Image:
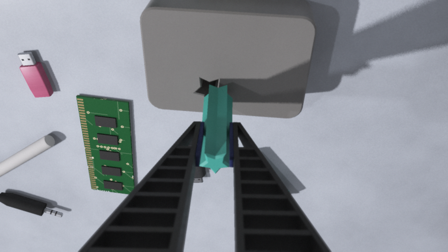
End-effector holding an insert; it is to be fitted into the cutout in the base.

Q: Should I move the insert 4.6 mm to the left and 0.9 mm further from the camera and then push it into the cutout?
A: Not yet. Tilt the insert's rear end 5.1° to the left and 6.4° nearer to the camera, pivoting on its leading end. Then make that move, and slide it straight in.

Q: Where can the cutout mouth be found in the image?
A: (209, 89)

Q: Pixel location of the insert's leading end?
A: (218, 93)

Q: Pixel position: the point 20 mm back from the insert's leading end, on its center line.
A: (217, 121)

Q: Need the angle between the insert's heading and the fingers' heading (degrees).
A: 21.1°

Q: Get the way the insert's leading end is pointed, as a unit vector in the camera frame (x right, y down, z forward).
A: [0.02, -0.70, 0.71]

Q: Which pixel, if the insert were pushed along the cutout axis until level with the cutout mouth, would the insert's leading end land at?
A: (218, 90)
